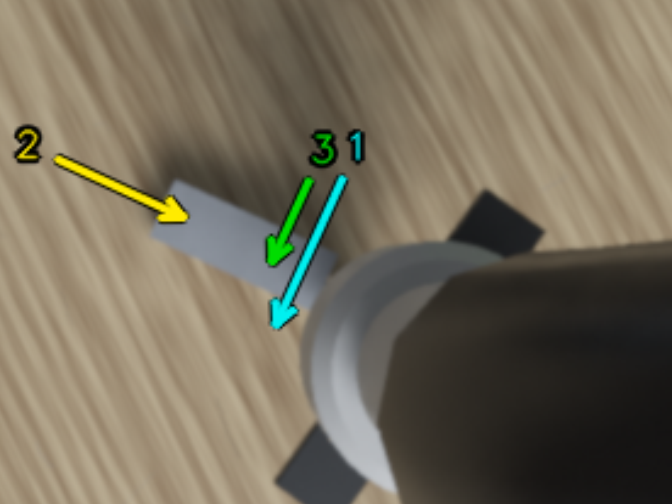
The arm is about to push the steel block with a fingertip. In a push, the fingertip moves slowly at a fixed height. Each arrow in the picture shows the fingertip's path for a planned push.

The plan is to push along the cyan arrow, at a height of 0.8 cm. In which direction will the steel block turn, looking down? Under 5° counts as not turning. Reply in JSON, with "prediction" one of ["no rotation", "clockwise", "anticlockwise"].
{"prediction": "clockwise"}
